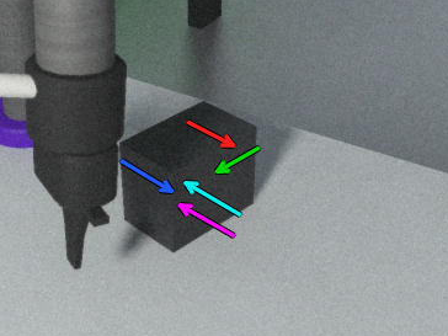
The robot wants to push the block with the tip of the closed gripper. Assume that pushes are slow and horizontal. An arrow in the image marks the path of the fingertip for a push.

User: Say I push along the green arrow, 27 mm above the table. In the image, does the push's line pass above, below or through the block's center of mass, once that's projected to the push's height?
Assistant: Through it

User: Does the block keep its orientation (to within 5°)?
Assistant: Yes
